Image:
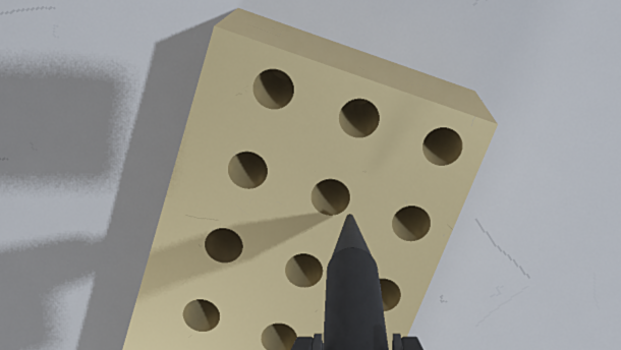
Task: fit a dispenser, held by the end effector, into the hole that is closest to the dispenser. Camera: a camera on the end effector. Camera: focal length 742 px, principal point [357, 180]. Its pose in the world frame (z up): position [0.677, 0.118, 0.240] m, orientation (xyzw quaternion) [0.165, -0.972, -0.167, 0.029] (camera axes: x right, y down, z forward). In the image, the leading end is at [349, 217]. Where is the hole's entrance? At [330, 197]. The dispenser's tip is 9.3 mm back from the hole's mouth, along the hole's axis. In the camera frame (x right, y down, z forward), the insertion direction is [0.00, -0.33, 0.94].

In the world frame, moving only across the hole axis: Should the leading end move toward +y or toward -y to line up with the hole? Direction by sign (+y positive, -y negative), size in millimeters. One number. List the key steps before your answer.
Move to the right ≈ -5.7 mm, along [-0.96, -0.27, 0.00]
Move further from the camera ≈ -2.1 mm, along [-0.27, 0.96, 0.00]
y: -5.7 × -0.27 + -2.1 × 0.96 = -0.5 mm
=> -0.5
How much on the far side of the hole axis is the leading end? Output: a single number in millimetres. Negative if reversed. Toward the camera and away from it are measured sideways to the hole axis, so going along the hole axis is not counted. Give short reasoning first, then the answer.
Leading end at [349, 217], hole at [330, 197]
Gap along the axis ≈ 9.3 mm
Pushed straight in, it lands at [350, 205]
Its miss has a component of 6.8 px further from the camera
Scale that way ≈ 3.26 px/mm
Offset = 6.8 / 3.26 = 2.1 mm
=> 2.1
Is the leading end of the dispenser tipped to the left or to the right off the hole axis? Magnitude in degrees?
1° left
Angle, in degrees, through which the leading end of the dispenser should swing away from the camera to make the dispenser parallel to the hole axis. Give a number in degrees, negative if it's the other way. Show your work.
If it were straight, the dispenser would be seen about 22° from end-on
It's seen about 17° from end-on
Its back end leans 22 - 17 = 5° nearer to the camera, so its leading end points further from the camera
=> -5
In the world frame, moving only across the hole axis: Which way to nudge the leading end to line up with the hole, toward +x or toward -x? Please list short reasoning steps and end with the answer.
Move to the right ≈ -5.7 mm, along [-0.96, -0.27, 0.00]
Move further from the camera ≈ -2.1 mm, along [-0.27, 0.96, 0.00]
x: -5.7 × -0.96 + -2.1 × -0.27 = 6.0 mm
=> +x
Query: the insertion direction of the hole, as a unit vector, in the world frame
[0.00, 0.00, -1.00]
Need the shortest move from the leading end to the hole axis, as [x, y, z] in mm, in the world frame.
[6.1, -0.5, 0.0]
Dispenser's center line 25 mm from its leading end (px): [351, 248]
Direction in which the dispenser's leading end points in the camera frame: [-0.02, -0.25, 0.97]
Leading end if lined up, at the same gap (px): [329, 209]
